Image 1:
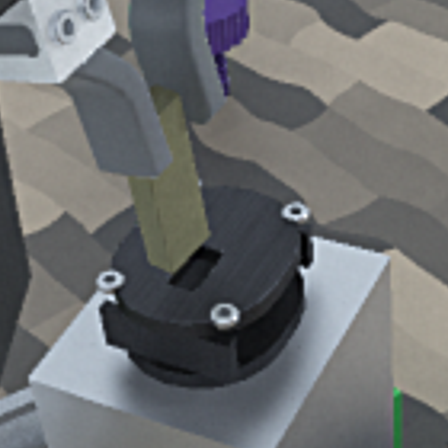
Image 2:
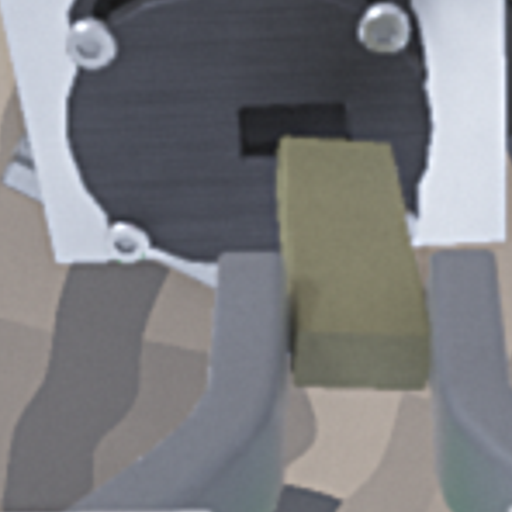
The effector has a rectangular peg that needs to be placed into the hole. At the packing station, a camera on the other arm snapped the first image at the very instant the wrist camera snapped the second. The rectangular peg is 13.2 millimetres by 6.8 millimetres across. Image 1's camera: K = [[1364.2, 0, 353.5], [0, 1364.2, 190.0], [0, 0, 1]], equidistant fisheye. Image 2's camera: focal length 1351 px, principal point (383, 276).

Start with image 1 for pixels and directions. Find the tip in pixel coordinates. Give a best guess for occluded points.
(179, 248)
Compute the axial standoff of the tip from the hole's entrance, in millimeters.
9.5 mm
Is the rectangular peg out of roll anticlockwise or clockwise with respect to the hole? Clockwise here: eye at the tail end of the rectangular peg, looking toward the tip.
clockwise
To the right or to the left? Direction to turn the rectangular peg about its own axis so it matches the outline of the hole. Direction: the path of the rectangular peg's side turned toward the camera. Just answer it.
right
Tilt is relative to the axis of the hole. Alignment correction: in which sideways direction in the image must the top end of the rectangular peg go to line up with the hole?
Right
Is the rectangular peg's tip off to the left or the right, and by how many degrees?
The right, 4°
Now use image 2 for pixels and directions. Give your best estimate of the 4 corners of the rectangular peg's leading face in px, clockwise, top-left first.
(280, 136), (391, 143), (384, 193), (275, 186)
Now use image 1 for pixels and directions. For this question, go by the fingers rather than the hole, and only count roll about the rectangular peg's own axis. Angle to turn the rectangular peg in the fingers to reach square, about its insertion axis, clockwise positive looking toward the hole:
-7°
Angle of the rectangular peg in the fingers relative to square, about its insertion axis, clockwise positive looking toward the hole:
+7°
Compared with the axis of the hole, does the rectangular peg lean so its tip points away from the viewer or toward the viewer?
away
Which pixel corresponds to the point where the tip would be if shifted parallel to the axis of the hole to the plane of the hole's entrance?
(184, 281)
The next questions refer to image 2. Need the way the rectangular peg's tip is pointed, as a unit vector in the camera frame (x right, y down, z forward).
[-0.10, -0.56, 0.82]
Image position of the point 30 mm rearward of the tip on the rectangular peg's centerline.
(355, 311)
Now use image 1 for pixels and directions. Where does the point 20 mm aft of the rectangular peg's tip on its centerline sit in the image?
(162, 178)
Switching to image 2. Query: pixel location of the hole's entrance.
(293, 132)
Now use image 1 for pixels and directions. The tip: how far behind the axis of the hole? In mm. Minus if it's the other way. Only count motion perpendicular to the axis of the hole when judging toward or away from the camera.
-4.4
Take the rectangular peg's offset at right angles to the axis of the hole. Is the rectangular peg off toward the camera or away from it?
toward
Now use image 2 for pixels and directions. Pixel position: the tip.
(333, 165)
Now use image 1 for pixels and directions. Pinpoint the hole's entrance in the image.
(195, 266)
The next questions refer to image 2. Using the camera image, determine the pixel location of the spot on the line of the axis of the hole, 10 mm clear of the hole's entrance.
(290, 171)
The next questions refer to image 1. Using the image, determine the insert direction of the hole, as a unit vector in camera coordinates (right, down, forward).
[0.03, 0.78, 0.63]
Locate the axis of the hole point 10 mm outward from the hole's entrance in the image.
(190, 231)
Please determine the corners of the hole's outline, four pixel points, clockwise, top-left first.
(195, 243), (223, 251), (194, 290), (165, 282)
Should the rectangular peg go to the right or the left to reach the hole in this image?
The right
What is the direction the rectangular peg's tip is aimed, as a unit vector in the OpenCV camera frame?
[0.08, 0.73, 0.68]
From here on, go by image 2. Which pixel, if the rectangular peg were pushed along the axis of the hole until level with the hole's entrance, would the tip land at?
(334, 128)
